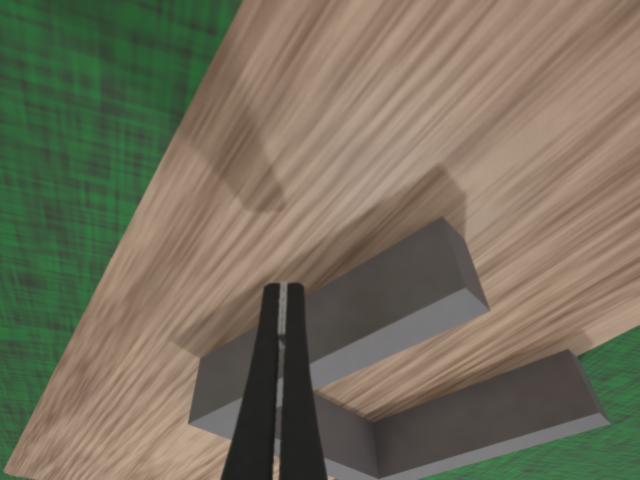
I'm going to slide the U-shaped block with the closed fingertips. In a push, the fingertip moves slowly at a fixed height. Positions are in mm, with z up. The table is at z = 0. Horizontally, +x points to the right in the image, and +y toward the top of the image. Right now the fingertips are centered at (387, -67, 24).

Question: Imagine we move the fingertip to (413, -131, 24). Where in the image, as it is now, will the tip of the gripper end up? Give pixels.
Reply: (355, 384)

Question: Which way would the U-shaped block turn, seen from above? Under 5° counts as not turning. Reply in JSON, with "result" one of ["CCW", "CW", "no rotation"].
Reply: {"result": "no rotation"}

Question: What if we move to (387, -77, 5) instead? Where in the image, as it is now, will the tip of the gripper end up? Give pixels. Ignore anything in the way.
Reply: (288, 266)

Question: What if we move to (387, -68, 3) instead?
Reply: (286, 244)

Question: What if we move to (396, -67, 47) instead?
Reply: (312, 352)

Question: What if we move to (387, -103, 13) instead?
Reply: (290, 325)

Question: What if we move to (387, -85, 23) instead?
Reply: (287, 320)

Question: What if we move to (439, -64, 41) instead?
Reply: (461, 326)
